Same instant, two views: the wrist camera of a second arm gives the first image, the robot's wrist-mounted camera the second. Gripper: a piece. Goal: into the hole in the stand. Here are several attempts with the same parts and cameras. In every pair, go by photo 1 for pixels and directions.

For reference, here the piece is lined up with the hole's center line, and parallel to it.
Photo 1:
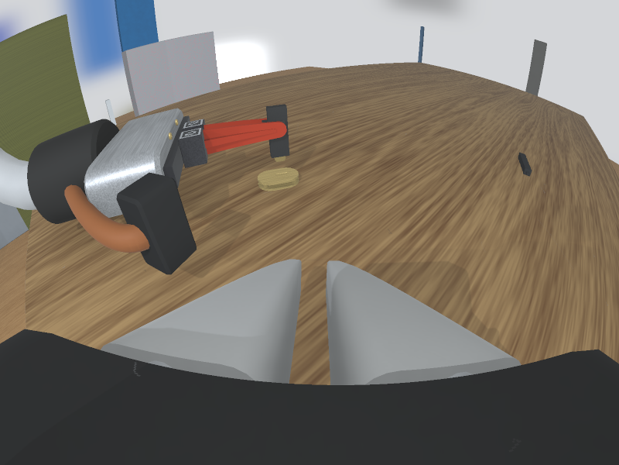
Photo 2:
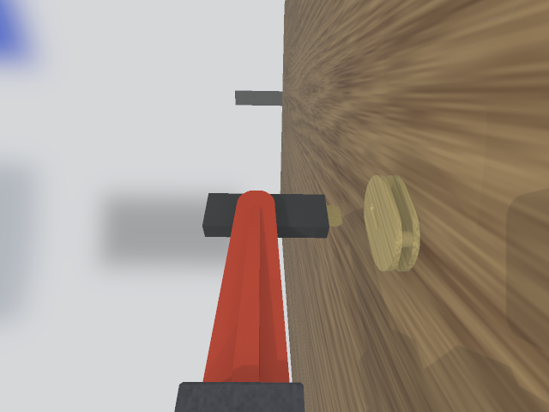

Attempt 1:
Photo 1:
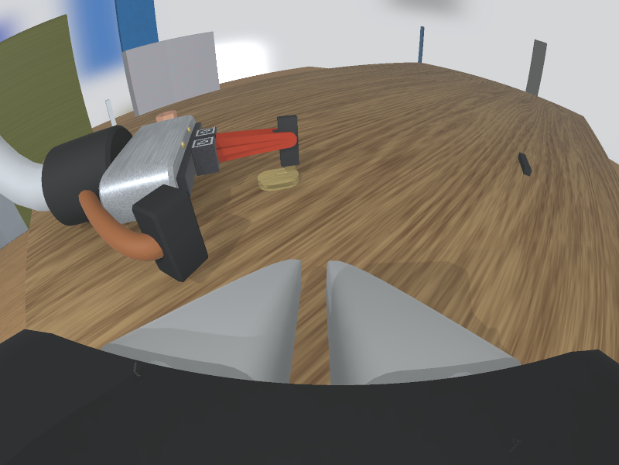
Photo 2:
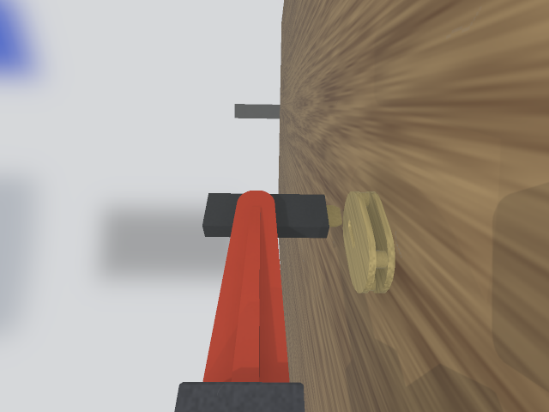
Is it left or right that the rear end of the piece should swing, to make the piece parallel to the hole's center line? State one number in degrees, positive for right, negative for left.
0.0
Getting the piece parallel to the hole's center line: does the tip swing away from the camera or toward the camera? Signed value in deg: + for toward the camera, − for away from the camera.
0.0
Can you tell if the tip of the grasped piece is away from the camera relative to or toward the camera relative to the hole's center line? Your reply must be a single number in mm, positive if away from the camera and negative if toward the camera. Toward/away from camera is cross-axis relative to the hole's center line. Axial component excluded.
0.8
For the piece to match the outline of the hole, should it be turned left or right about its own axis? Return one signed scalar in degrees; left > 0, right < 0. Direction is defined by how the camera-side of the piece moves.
-2.2
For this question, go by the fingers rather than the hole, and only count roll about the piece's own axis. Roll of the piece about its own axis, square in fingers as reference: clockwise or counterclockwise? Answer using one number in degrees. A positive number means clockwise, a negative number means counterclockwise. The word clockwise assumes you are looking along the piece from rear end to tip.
0.0
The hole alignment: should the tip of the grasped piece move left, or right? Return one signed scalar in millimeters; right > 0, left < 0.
-7.6
